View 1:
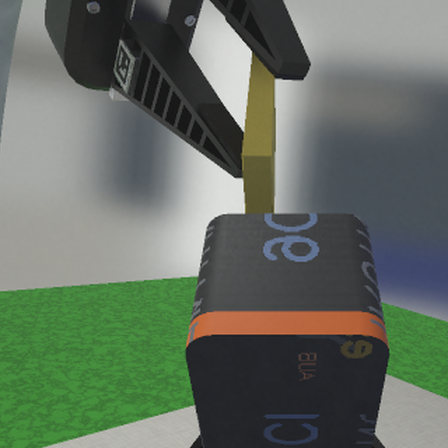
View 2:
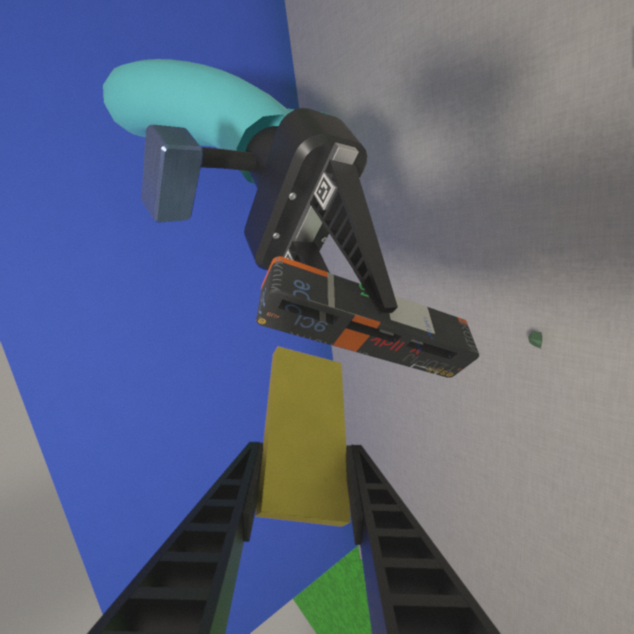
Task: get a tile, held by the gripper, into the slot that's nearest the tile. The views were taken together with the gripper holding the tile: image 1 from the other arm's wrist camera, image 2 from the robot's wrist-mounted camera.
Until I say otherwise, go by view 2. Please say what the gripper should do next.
It's lined up and straight, so guide it straight in.
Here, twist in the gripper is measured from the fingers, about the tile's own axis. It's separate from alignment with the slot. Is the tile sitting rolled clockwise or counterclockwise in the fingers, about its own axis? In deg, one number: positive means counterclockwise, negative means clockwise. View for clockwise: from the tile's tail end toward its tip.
-21
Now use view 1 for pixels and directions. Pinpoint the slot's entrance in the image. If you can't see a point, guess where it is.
[253, 301]
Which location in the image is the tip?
[258, 211]
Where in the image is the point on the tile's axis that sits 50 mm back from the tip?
[263, 111]
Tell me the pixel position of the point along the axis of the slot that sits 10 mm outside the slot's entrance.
[255, 266]
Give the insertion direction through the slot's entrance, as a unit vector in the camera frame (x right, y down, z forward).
[0.00, 0.64, -0.77]
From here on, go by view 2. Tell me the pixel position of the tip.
[307, 358]
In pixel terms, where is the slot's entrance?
[308, 312]
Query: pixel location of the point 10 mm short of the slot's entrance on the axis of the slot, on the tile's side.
[308, 327]
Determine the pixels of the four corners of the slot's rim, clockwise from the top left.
[282, 299], [339, 316], [333, 324], [277, 308]
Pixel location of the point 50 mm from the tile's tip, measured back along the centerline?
[305, 469]
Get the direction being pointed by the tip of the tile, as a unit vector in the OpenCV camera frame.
[0.01, -0.73, 0.68]
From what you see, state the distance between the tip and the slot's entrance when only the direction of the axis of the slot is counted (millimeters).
29.4 mm
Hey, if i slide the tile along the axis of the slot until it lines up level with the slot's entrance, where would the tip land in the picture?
[309, 312]
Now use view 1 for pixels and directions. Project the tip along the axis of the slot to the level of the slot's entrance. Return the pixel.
[253, 301]
